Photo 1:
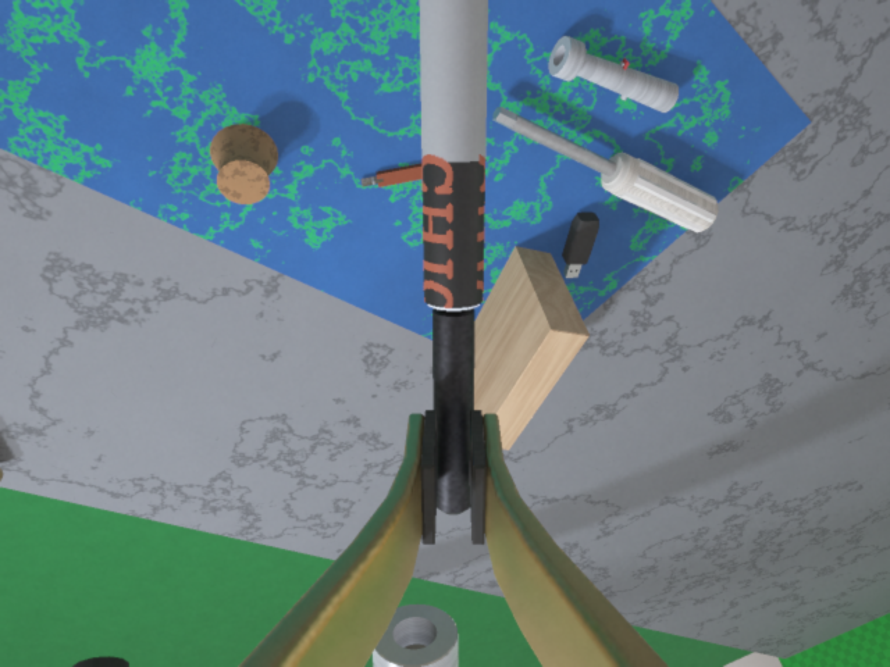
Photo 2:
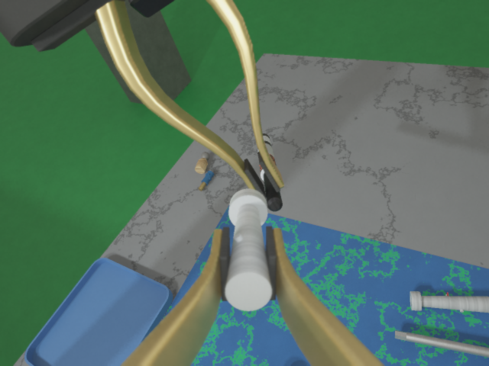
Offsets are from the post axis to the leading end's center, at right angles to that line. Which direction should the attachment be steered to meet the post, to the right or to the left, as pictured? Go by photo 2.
It should be steered to the right.

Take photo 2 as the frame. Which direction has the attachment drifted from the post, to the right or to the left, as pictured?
It has drifted to the left.

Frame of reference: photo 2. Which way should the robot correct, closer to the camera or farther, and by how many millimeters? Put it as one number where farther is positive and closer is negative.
+11.5 mm

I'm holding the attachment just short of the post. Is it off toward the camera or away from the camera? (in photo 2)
It's off toward the camera.

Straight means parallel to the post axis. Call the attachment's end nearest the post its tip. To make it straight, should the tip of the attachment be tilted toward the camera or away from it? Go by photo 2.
The tip should be tilted 2° toward the camera.
